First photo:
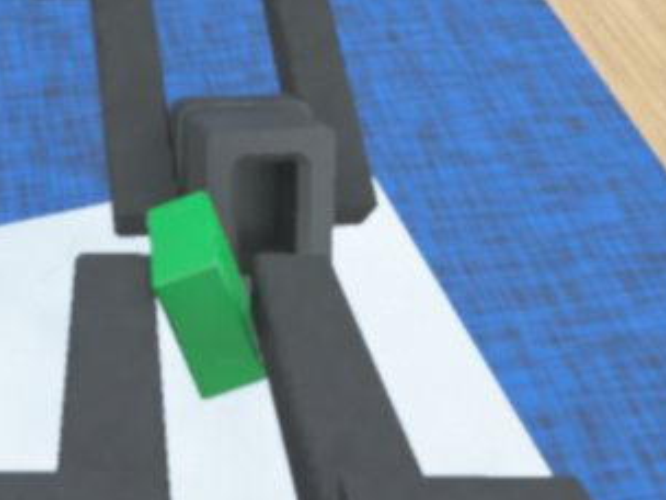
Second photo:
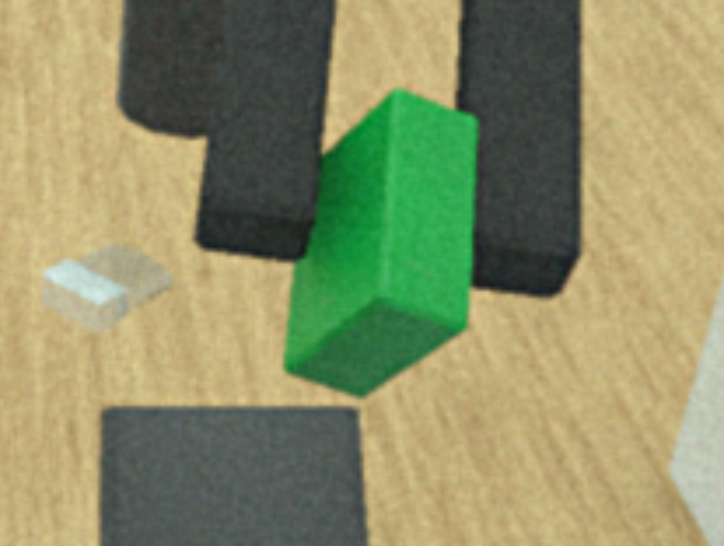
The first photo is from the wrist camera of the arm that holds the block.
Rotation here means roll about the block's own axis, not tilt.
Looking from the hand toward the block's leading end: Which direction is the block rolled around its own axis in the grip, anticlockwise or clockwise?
Anticlockwise
